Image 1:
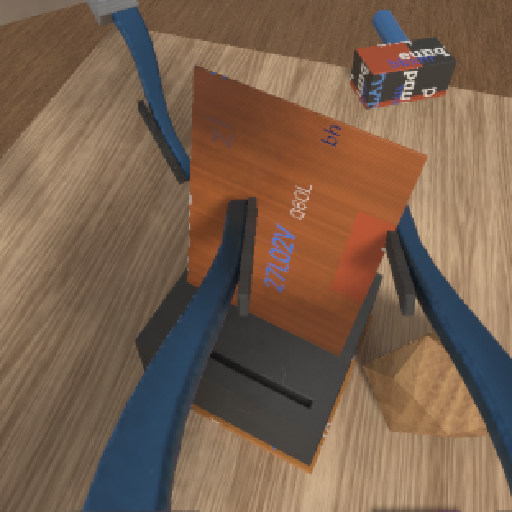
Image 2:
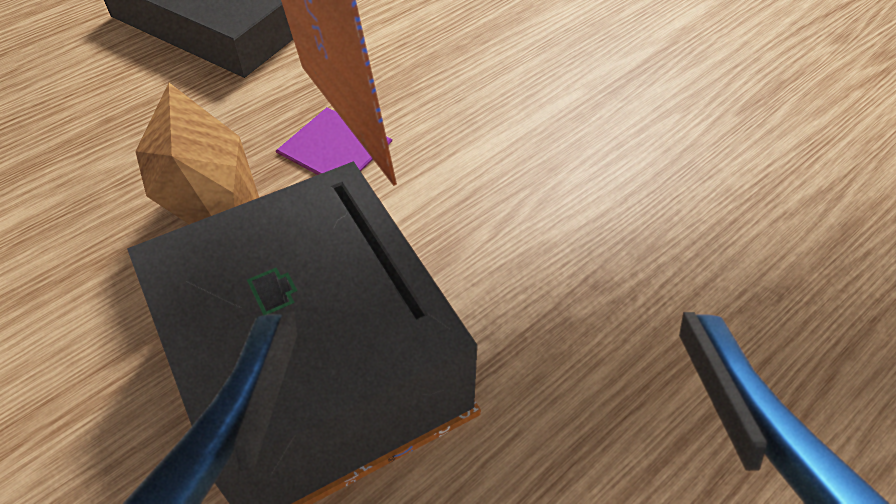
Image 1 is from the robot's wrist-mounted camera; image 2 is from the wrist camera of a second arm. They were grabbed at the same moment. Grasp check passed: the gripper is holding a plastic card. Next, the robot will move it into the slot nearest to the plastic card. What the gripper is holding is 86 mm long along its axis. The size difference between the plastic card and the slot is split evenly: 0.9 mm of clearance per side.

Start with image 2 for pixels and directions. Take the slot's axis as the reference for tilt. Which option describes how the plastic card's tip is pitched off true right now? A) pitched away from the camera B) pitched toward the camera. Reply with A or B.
B
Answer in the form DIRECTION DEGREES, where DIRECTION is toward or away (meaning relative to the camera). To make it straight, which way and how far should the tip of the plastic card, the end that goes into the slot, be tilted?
away 1.8
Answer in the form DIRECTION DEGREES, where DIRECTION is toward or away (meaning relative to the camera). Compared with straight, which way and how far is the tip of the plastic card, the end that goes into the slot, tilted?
toward 1.8
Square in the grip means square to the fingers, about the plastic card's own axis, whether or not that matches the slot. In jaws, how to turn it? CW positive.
-24.0°
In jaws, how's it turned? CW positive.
+24.0°
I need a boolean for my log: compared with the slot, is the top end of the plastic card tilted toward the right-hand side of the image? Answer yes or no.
no
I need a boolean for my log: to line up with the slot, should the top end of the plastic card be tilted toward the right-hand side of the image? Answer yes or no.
yes
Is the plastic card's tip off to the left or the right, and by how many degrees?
The right, 5.2°
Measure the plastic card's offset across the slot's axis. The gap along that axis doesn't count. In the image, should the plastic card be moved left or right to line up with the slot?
Right
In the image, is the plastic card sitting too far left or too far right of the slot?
Left
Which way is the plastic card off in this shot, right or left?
It's off to the left.
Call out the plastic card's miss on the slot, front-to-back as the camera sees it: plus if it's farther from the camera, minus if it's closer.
+4.9 mm
